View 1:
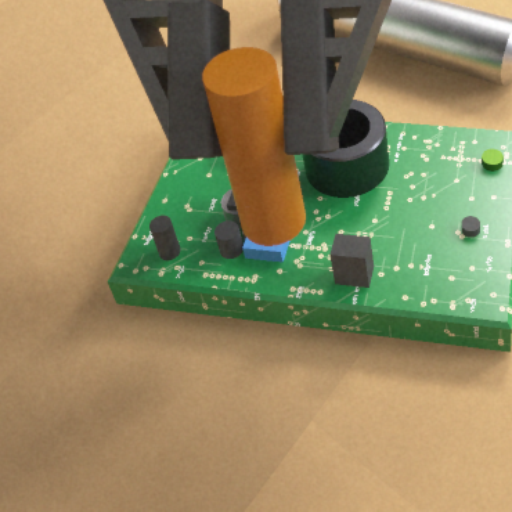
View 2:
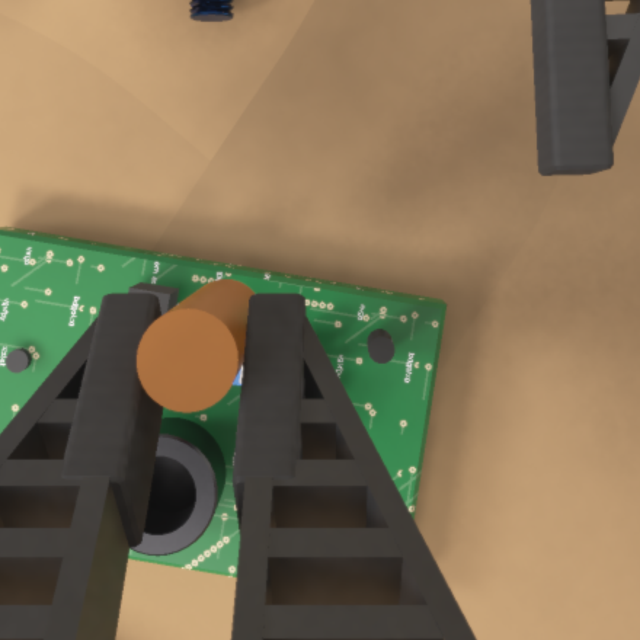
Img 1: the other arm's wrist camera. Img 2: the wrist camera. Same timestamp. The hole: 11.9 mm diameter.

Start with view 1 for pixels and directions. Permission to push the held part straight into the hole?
Not yet. Shift the held part 16 mm to the right and 25 mm further from the camera. Then guide it straight in.

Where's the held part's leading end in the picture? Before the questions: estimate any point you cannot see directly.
(273, 219)

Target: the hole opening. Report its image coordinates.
(342, 127)

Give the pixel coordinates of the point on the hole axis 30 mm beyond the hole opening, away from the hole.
(325, 13)

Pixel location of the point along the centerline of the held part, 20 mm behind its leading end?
(256, 142)

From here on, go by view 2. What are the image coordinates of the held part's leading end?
(225, 317)

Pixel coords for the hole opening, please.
(157, 495)

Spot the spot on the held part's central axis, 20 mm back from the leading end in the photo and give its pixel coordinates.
(206, 338)

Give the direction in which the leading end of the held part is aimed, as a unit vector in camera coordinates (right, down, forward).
[0.00, 0.09, 1.00]

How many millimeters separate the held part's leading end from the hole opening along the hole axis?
5 mm

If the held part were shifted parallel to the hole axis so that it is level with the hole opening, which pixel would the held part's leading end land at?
(228, 314)

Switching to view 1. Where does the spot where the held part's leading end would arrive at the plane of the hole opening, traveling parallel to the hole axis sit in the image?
(277, 235)
